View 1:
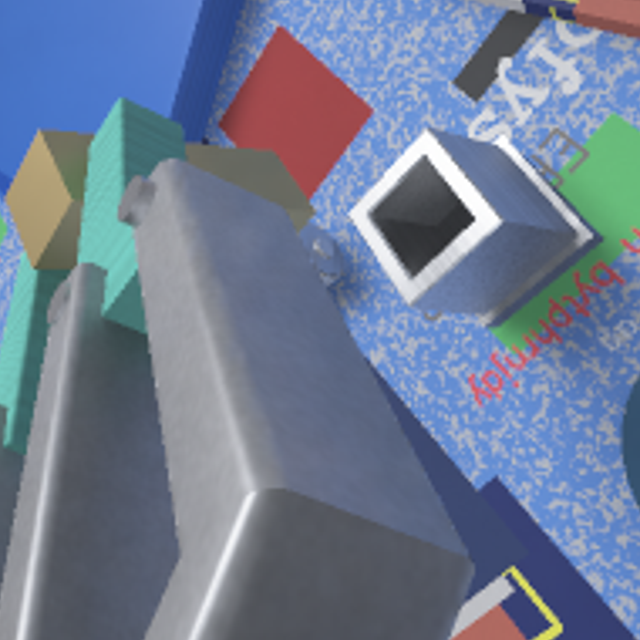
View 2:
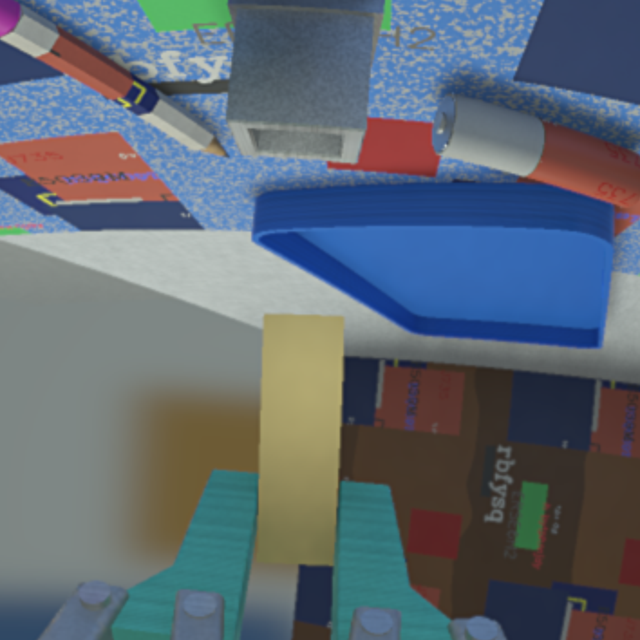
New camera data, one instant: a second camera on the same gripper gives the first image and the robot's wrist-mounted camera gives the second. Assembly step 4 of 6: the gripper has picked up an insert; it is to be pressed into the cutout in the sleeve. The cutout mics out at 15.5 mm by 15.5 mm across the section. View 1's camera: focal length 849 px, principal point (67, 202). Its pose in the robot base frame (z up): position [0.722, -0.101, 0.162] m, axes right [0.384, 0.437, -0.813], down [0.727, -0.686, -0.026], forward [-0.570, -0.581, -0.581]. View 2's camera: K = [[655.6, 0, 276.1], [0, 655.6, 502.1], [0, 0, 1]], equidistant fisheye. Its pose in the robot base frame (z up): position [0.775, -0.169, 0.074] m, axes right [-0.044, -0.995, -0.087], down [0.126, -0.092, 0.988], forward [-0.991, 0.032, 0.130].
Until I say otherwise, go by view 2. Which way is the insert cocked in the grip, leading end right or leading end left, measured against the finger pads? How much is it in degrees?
3° left
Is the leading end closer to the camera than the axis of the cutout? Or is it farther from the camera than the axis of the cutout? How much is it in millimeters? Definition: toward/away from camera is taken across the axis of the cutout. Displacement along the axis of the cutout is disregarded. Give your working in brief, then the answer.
View 2: leading end at (304, 317), cutout at (297, 143)
View 1: leading end at (271, 210), cutout at (417, 216)
Let g be the gap along the axis, d the offset away from view 2's camera, and s the offset to the right in view 2
s ≈ 3.9 mm
In view 2 it looks 30.8 mm out along the axis: 0.96 g + 0.27 d = 30.8
In view 1 it looks 3.2 mm across the axis (down is positive): -0.64 d + 0.77 s = 3.2
Solving: g = 32.2 mm, d = -0.3 mm
Final answer: 0.3 mm closer
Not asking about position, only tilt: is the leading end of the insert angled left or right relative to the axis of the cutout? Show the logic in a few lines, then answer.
Leading end at (304, 317)
30 mm back along its center line: (298, 483)
If it were straight, that would be at (290, 480)
The difference has a component of 8.5 px right
At about 5.43 px/mm, that's 8.5 / 5.43 = 1.6 mm
Its back end leans asin(1.6 / 30) = 3° that way, so its leading end points left
Final answer: left
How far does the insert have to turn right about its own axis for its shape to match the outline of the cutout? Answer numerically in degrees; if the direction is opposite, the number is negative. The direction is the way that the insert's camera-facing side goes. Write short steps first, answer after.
Across its leading end, its midline runs from (266, 316) to (342, 319)
Matched to the cutout, that would run from (266, 316) to (342, 319)
So it's rolled about 0°
Final answer: 0
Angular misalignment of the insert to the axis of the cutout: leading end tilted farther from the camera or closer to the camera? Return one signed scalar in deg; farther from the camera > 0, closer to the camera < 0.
+4
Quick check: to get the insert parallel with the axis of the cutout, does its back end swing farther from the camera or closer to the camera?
farther
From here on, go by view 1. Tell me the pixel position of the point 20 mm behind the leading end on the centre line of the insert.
(172, 205)
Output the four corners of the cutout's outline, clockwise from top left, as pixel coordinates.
(423, 155), (473, 219), (410, 278), (367, 214)
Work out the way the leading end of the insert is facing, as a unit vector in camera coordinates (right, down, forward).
[0.86, 0.04, 0.51]
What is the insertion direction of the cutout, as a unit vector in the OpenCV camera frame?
[0.86, 0.13, 0.49]
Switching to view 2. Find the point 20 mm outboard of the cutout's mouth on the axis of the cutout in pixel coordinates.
(288, 249)
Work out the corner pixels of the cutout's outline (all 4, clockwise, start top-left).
(250, 129), (342, 135), (338, 157), (257, 152)
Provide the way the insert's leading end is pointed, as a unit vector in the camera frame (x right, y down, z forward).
[0.03, -0.98, -0.20]
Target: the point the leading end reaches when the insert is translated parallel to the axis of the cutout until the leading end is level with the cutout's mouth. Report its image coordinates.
(318, 145)
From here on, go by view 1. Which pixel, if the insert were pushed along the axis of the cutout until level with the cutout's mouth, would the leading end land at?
(403, 232)
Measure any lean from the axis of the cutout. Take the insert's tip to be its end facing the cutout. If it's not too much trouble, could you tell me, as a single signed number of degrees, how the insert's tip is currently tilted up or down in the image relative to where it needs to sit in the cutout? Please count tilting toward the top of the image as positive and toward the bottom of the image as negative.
+5°
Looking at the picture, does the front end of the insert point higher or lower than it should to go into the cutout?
higher
